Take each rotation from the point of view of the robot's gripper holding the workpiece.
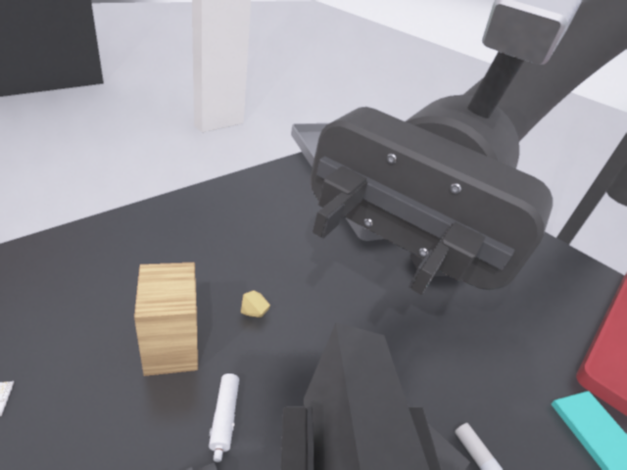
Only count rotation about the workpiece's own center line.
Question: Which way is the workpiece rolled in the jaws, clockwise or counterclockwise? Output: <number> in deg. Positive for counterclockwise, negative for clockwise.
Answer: -18
